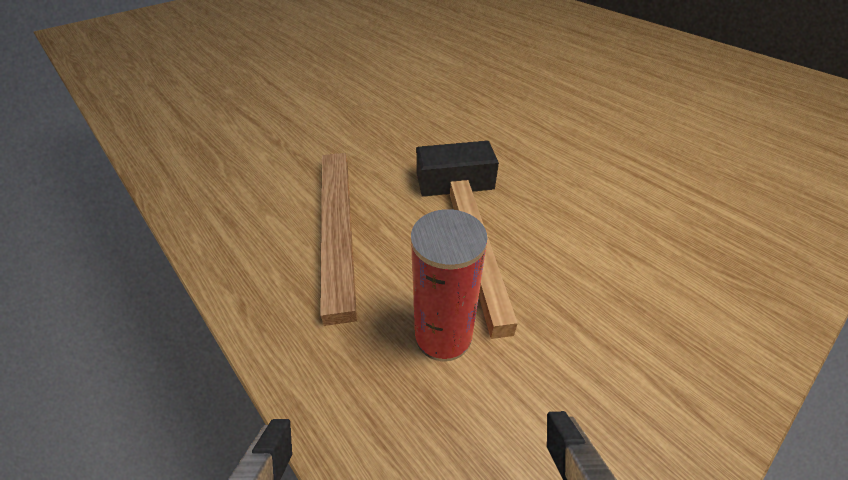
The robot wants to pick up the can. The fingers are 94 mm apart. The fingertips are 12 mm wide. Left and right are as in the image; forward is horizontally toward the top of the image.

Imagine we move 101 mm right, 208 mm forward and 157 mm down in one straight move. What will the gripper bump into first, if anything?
The can

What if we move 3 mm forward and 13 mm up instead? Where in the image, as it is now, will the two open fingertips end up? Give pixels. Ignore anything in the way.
(284, 415) and (552, 407)

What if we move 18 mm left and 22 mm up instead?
(221, 415) and (506, 407)

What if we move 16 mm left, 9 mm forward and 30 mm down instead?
(275, 438) and (491, 432)

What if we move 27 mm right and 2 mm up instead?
(364, 434) and (621, 427)
